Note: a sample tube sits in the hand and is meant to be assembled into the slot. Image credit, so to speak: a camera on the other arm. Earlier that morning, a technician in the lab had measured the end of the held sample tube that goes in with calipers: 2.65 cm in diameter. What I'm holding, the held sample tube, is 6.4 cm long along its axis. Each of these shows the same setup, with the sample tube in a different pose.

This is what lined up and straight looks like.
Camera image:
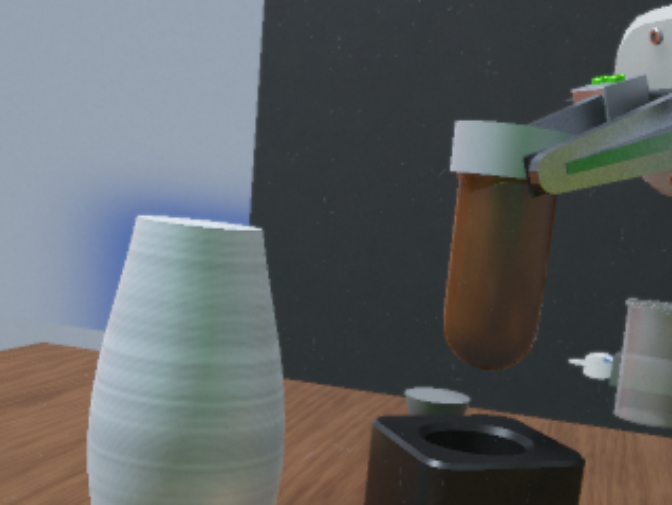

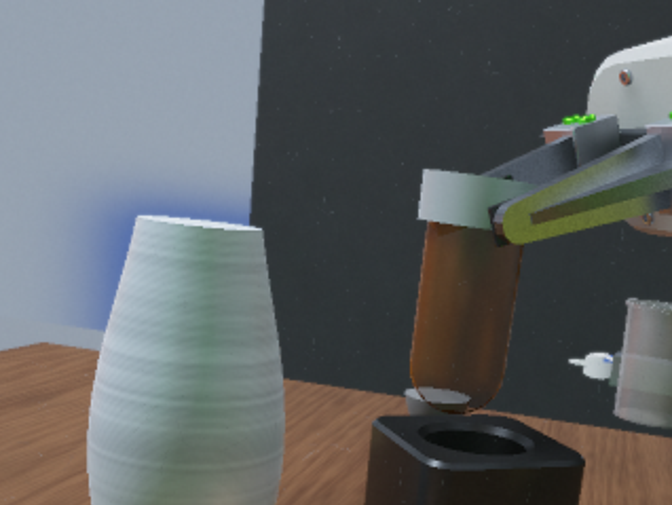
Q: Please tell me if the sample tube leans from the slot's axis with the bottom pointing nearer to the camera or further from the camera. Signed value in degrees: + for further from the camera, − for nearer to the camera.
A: 0

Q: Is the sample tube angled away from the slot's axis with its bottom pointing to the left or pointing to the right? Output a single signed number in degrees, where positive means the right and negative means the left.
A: -1

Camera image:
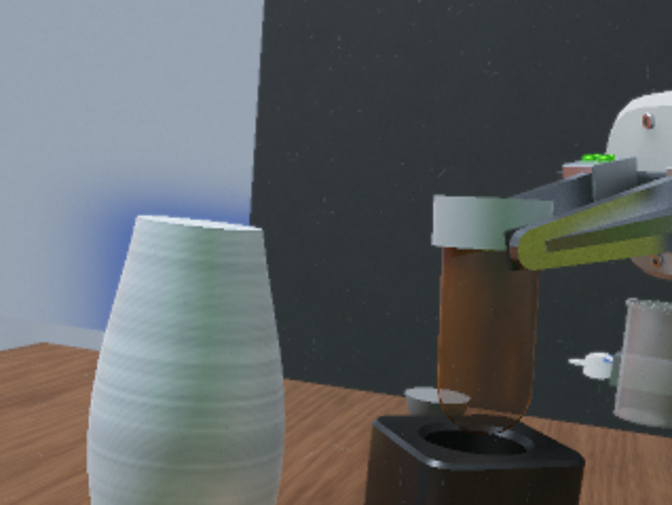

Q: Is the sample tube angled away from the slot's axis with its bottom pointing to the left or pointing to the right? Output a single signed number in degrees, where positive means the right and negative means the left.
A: 4

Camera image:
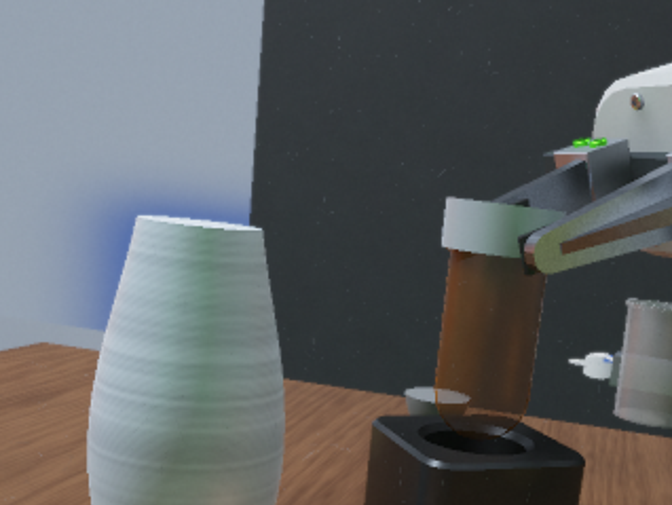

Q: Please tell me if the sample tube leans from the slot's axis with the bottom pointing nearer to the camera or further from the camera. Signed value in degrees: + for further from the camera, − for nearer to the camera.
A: 0

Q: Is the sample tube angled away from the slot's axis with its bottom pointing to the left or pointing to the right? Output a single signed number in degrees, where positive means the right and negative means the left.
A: 0

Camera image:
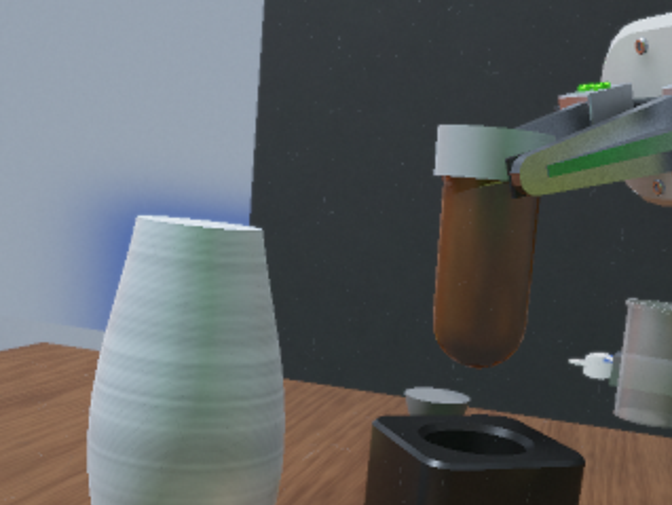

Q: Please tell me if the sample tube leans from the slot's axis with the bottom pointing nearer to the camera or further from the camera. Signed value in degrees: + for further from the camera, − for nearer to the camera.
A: 1

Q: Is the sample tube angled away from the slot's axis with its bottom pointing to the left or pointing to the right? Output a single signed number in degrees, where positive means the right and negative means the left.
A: 2

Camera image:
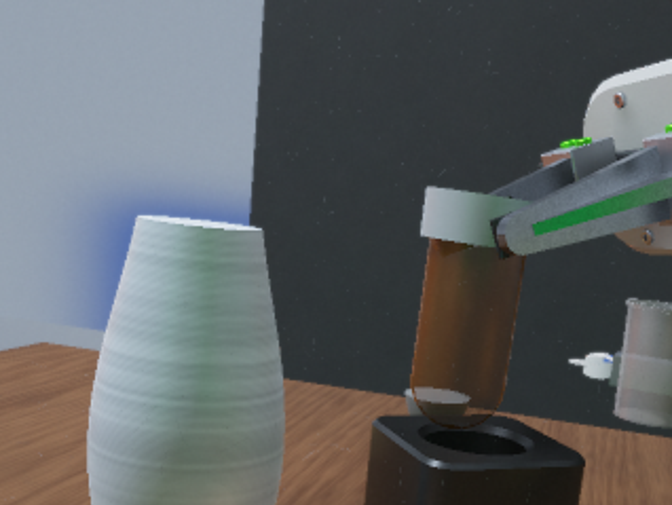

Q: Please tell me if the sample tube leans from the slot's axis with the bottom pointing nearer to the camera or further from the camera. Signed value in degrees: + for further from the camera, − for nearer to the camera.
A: -1

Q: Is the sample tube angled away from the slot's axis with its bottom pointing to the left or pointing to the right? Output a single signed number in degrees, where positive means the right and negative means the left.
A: -1

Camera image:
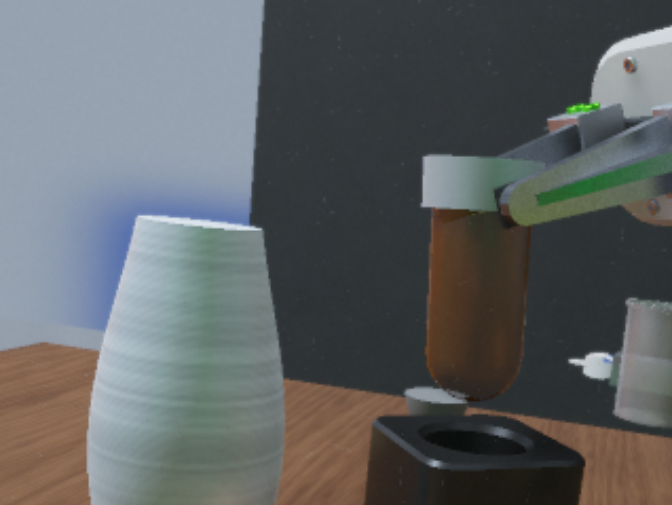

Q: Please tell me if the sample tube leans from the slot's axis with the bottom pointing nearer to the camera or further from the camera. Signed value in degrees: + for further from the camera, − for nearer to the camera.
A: 1

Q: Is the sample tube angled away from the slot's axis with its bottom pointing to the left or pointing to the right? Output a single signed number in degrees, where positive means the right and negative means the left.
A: 4

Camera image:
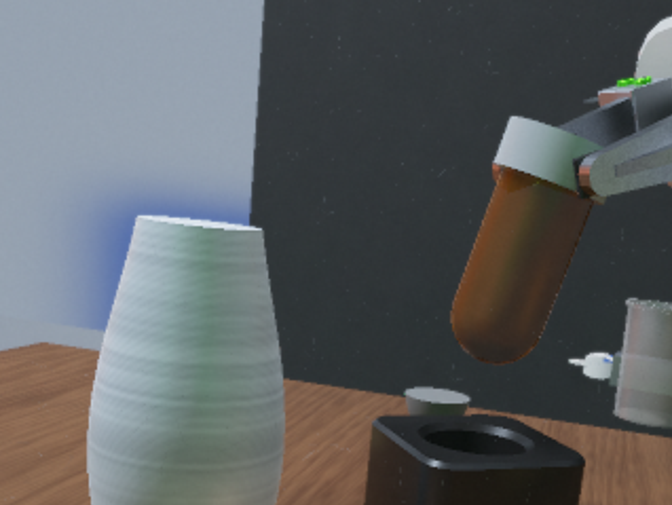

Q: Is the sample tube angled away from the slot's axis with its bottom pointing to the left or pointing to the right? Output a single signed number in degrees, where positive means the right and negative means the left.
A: -13
